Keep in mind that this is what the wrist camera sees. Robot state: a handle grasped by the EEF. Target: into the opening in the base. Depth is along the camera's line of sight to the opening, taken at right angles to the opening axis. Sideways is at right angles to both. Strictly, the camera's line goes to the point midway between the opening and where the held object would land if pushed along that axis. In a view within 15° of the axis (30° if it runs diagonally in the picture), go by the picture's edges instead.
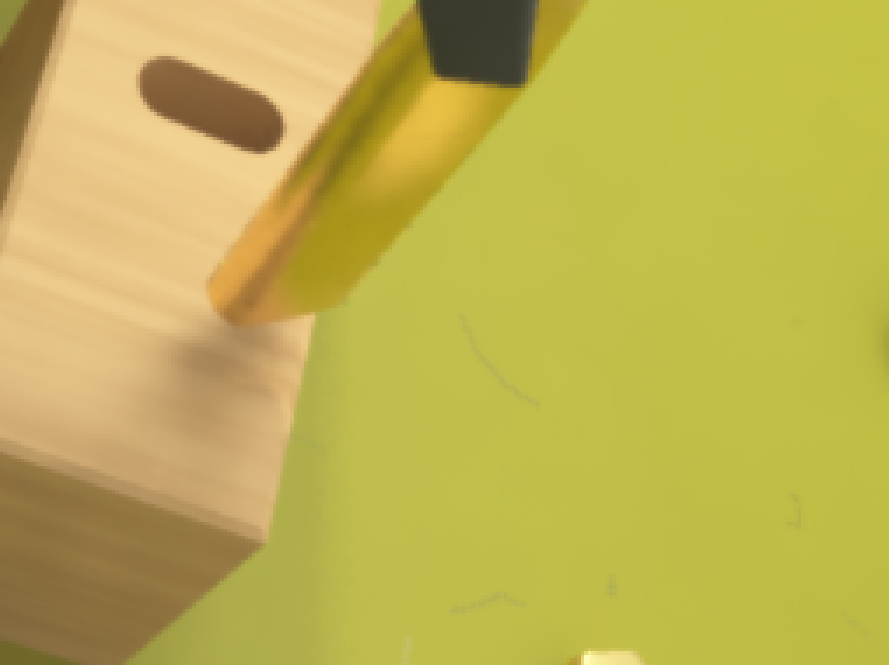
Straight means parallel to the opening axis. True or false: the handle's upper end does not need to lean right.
false

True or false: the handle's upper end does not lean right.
true

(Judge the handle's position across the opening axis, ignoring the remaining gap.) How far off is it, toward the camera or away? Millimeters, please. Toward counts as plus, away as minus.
+16 mm

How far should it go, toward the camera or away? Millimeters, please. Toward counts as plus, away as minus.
-16 mm

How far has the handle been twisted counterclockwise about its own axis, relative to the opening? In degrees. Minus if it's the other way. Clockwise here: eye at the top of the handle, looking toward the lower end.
31

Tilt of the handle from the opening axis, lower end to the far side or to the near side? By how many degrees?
far side, 2°

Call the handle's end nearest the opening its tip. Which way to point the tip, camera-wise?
Toward the camera.
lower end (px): (264, 305)
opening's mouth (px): (212, 104)
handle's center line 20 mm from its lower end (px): (348, 199)
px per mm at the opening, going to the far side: 9.1
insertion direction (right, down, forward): [-0.46, 0.38, 0.80]
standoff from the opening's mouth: 0.4 cm
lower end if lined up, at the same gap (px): (229, 82)
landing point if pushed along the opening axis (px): (245, 325)
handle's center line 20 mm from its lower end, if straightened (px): (362, 201)
